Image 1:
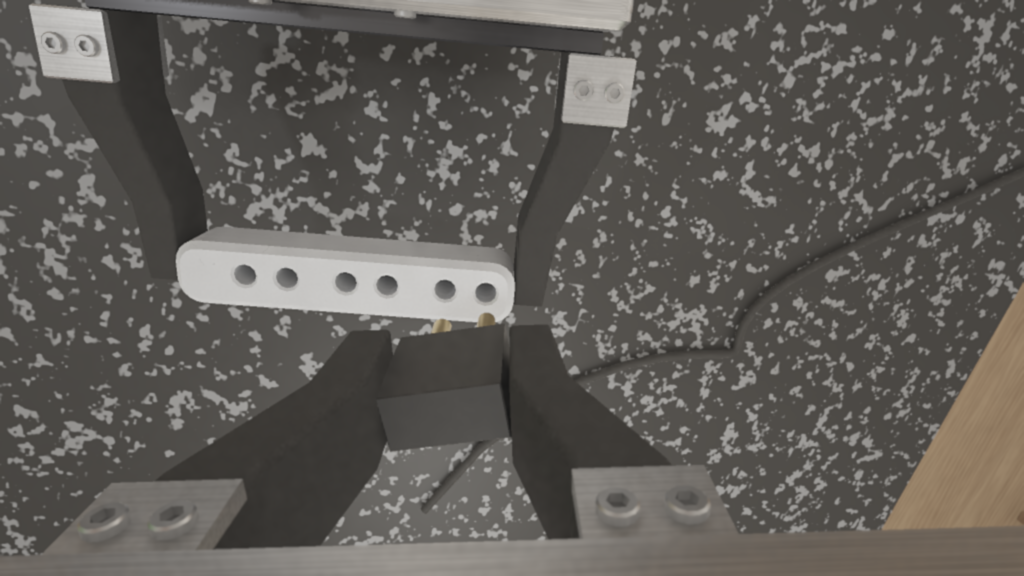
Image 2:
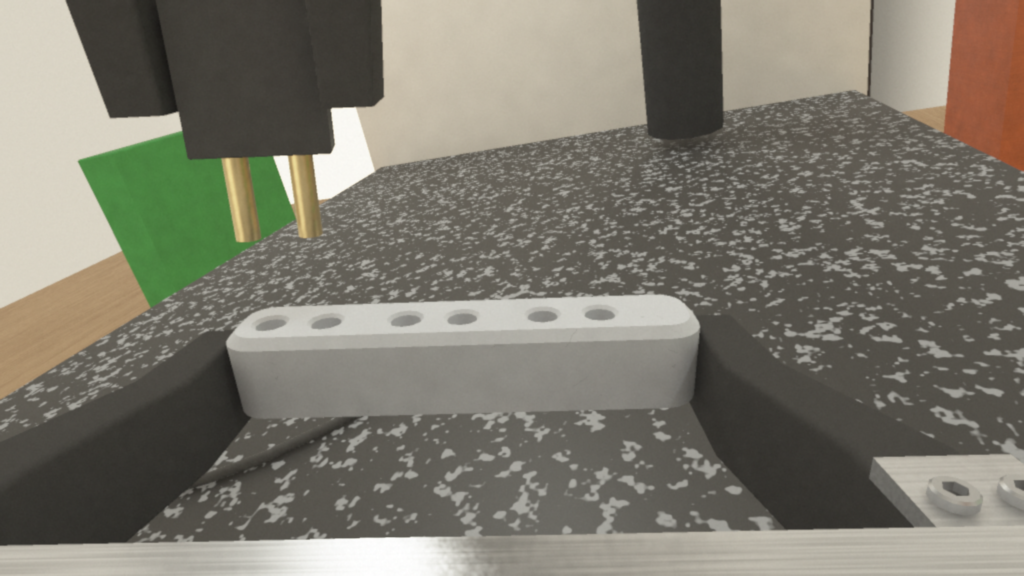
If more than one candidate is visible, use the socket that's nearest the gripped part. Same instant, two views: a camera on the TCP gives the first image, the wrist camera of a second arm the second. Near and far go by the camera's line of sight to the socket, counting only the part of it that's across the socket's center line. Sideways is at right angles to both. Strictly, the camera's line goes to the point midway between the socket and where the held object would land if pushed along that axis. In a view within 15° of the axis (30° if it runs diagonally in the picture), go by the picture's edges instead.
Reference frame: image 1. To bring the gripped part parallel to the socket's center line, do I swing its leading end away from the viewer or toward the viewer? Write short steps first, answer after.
If it were straight, the gripped part would be seen about 24° from end-on
It's seen about 26° from end-on
Its tail end leans 26 - 24 = 2° away from the viewer, so its leading end points toward the viewer
Answer: Away
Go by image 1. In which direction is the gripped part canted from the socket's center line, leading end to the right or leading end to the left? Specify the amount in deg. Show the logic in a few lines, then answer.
Leading end at (464, 323)
30 mm back along its center line: (451, 382)
If it were straight, that would be at (456, 378)
The difference has a component of 3.9 px to the left
At about 4.59 px/mm, that's 3.9 / 4.59 = 0.8 mm
Its tail end leans asin(0.8 / 30) = 2° that way, so its leading end points to the right
Answer: Right, 2 degrees
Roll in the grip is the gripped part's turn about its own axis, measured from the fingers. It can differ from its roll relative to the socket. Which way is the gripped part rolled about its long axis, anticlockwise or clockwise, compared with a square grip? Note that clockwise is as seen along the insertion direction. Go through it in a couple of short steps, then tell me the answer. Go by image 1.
Across its leading end, its midline runs from (434, 327) to (495, 319)
Square in the fingers, that would run from (433, 324) to (495, 322)
So it's rolled about 7° anticlockwise
Answer: Anticlockwise
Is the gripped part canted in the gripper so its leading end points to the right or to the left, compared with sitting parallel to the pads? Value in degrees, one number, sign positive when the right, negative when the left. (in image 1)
2
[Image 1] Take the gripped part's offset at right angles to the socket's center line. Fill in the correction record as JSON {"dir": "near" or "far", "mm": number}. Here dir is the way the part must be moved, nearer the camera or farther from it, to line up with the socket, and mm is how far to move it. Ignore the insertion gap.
{"dir": "near", "mm": 1.9}
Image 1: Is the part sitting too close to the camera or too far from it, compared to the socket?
Too far
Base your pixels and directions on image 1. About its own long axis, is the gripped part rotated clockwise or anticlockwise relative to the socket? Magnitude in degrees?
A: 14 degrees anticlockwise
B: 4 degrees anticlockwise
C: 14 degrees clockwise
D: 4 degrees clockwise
A
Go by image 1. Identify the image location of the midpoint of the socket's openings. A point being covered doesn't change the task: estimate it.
(465, 291)
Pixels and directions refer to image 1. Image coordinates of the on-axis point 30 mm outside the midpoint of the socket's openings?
(458, 334)
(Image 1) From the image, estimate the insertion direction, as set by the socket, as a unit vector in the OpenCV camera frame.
[-0.01, -0.34, 0.94]
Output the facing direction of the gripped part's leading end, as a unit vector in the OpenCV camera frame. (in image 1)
[0.02, -0.38, 0.93]
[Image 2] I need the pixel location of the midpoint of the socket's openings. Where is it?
(298, 321)
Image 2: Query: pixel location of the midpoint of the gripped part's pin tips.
(280, 236)
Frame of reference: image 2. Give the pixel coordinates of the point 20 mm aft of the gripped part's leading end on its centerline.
(264, 136)
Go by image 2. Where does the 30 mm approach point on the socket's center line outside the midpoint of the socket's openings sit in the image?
(269, 182)
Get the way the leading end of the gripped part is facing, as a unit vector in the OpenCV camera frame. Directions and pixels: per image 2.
[0.01, 0.94, 0.35]
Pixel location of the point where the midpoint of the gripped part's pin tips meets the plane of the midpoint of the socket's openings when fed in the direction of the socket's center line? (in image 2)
(296, 317)
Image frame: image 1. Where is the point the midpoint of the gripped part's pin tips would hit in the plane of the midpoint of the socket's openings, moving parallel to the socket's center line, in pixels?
(468, 298)
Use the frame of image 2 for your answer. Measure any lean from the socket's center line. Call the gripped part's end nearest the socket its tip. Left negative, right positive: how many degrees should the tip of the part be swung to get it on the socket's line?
3°
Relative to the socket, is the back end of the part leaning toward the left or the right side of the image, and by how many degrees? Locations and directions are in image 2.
Toward the right side, 3 degrees
